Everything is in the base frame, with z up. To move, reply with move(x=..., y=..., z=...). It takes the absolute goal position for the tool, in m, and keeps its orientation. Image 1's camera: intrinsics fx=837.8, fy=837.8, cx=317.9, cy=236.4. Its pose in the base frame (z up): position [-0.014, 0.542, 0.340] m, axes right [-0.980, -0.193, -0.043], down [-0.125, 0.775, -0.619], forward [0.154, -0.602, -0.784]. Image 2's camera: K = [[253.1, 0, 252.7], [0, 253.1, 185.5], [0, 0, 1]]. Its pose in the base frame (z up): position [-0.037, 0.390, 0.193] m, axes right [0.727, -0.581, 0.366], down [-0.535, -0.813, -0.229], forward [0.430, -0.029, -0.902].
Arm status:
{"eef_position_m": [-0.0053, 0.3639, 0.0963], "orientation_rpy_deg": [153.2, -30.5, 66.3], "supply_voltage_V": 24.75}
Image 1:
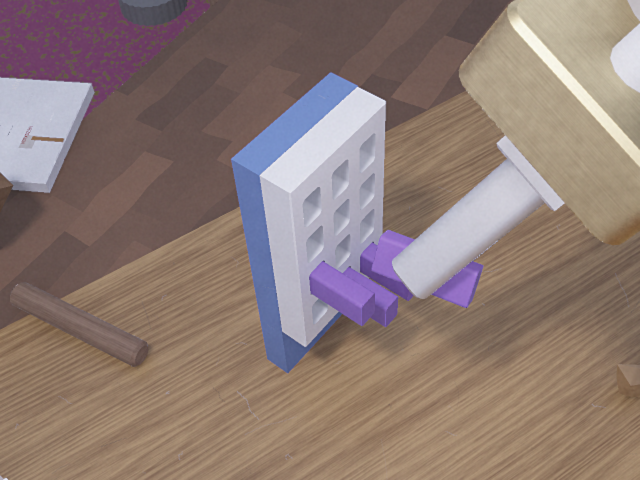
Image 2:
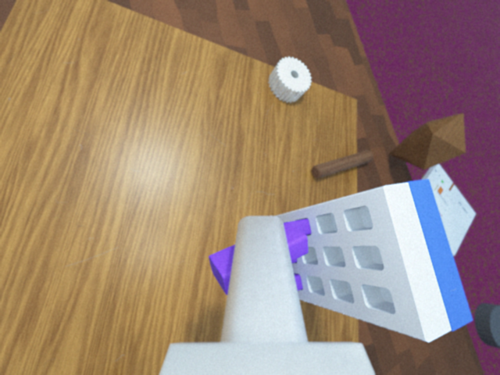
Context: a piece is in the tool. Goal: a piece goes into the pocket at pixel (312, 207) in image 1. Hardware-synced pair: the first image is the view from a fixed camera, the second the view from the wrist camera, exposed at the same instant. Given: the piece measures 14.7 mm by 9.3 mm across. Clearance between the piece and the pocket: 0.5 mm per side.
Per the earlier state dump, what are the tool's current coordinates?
[-0.0053, 0.3639, 0.0963]
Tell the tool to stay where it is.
move(x=-0.0053, y=0.3639, z=0.0963)
